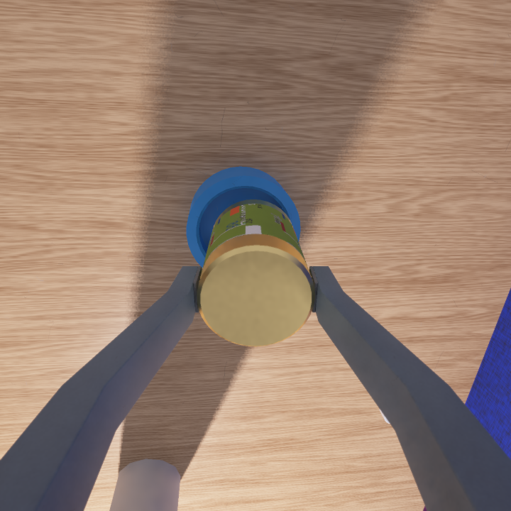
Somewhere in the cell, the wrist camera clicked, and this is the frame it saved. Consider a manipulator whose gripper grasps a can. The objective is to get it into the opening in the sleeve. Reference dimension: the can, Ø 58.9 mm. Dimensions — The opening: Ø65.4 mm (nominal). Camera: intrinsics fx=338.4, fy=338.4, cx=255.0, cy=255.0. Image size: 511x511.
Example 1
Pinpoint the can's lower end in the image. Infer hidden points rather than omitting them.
(253, 238)
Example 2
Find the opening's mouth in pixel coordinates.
(244, 233)
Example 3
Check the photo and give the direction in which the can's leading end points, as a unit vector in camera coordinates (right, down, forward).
[-0.02, -0.42, 0.91]
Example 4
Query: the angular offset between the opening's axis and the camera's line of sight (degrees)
21
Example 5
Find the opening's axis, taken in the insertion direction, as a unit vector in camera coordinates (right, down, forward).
[-0.11, -0.42, 0.90]
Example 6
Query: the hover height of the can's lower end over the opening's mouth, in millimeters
6.3
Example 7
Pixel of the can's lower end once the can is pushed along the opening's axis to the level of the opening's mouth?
(252, 235)
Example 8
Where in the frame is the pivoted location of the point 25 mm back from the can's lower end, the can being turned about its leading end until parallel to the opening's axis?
(257, 253)
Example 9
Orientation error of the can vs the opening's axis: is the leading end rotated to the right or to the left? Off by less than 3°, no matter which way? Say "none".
Right
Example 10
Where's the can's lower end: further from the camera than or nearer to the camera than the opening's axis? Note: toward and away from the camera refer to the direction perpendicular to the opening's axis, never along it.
Further
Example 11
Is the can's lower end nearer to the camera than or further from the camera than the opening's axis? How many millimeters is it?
3.3 mm further
